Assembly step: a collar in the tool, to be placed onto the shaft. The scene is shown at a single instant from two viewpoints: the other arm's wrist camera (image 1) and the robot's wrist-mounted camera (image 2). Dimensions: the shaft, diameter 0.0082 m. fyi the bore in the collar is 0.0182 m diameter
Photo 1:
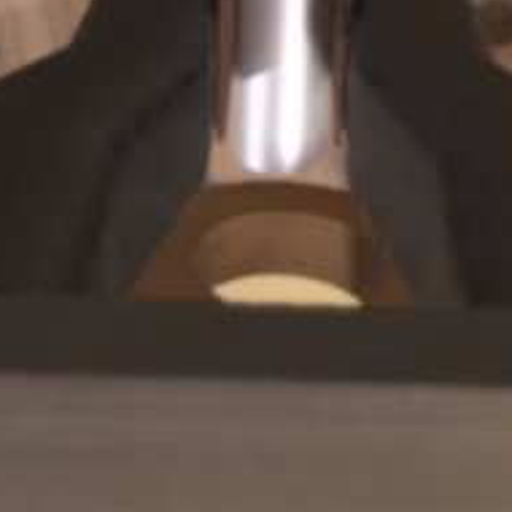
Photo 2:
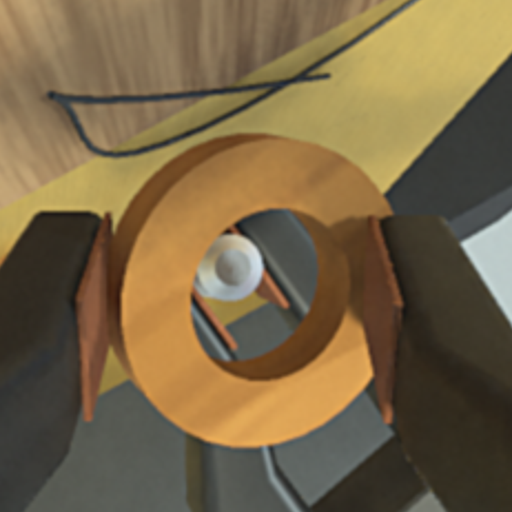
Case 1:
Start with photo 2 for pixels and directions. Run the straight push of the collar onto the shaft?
Not yet. Swing the collar's back end 13° to the left and 12° toward the top of the picture, pivoting on its leading end. Then slide it straight on.
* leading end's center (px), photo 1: (292, 261)
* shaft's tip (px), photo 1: (278, 155)
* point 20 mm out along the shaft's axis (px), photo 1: (271, 311)
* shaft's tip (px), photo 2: (233, 267)
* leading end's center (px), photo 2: (244, 279)
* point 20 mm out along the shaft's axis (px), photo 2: (271, 268)
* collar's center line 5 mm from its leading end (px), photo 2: (264, 290)
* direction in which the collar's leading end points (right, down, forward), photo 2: [-0.43, -0.15, 0.89]
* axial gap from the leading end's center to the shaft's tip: 12.7 mm
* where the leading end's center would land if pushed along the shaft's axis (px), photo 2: (223, 278)
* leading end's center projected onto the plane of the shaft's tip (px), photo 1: (298, 158)
